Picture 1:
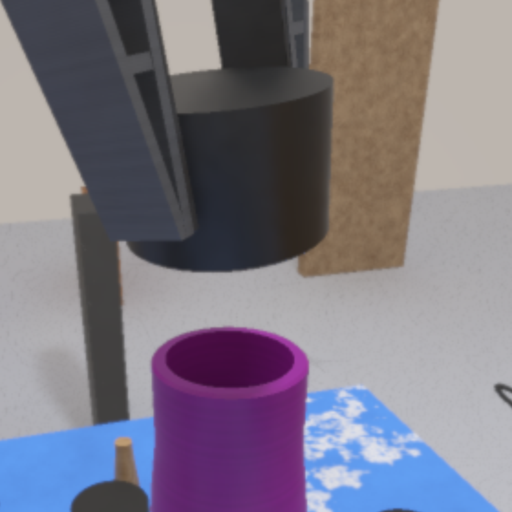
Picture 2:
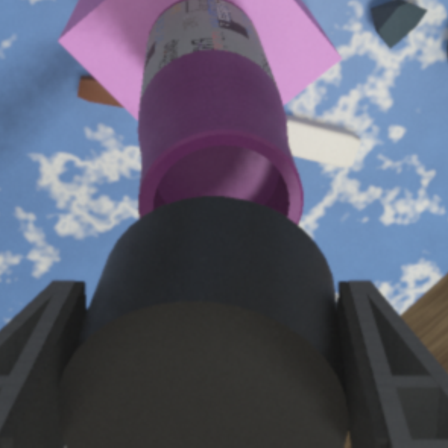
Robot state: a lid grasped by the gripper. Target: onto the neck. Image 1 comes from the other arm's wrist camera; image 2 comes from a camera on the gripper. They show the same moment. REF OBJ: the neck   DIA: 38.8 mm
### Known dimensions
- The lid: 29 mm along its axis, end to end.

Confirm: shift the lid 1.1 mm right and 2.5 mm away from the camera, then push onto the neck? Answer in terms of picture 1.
Not yet. Tilt the lid's rear end 3.5° right and 7.3° away from the camera, pivoting on its leading end. Then make that move, and push it straight on.
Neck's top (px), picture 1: (229, 356)
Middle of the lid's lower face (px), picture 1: (225, 229)
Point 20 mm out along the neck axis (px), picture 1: (230, 279)
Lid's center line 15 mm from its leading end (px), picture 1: (221, 160)
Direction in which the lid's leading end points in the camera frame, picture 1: [0.09, 0.84, 0.53]
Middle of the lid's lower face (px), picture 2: (218, 297)
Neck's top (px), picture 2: (222, 207)
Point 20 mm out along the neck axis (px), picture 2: (227, 256)
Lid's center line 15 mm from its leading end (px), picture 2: (210, 353)
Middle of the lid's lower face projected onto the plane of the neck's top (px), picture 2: (210, 208)
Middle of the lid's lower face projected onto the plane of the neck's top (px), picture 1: (224, 361)
